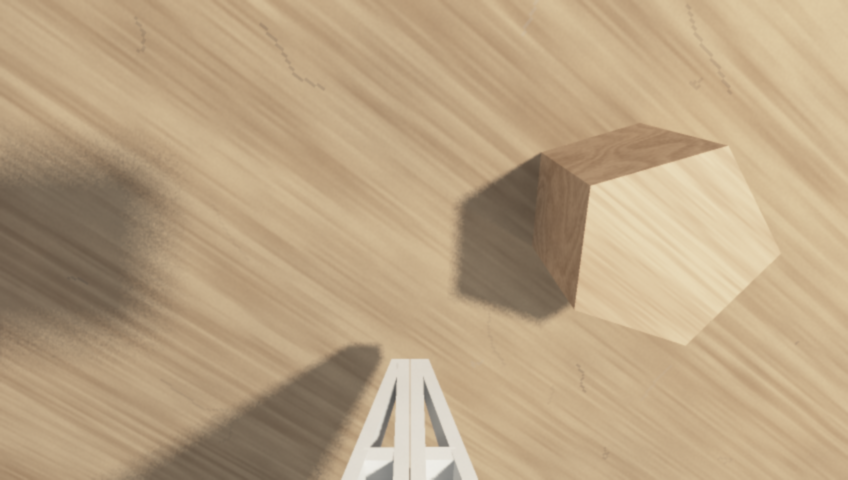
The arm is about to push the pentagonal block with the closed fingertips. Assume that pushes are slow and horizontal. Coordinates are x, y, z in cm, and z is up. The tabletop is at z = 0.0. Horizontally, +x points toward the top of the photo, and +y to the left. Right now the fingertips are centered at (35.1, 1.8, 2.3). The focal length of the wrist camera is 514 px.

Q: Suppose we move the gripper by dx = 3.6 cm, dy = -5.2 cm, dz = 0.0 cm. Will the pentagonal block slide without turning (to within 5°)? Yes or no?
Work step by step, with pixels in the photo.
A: The push goes from (410, 366) to (637, 227).
In the photo, it goes mostly right.
The center of mass is at (631, 222). Projected to the push's height, it's at (637, 226).
The push's line passes through the center of mass.
Pushing right, through the center of mass, slides it with almost no turn.
Answer: Yes

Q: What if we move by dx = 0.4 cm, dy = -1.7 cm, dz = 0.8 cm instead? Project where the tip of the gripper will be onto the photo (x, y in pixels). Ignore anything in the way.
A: (485, 369)

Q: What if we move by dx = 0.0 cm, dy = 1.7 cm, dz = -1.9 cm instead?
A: (348, 329)

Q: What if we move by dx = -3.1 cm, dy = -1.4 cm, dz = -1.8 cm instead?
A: (456, 422)

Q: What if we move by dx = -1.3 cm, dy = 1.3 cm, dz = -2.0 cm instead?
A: (367, 368)
